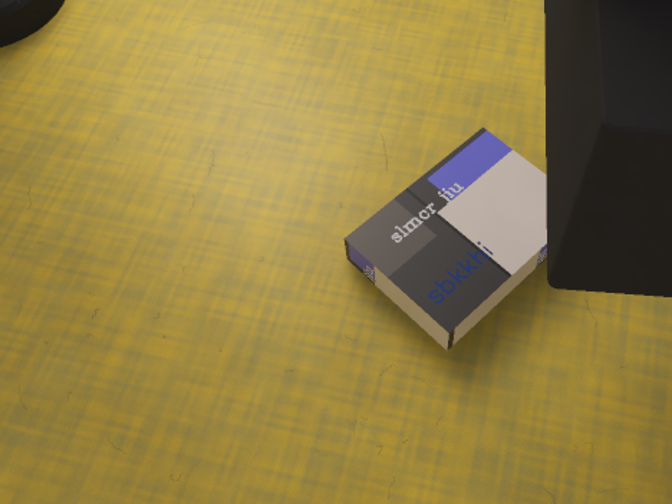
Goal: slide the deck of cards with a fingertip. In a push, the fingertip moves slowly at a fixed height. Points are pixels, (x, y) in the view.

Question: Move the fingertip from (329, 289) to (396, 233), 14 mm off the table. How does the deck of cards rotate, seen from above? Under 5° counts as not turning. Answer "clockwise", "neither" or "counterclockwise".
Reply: clockwise
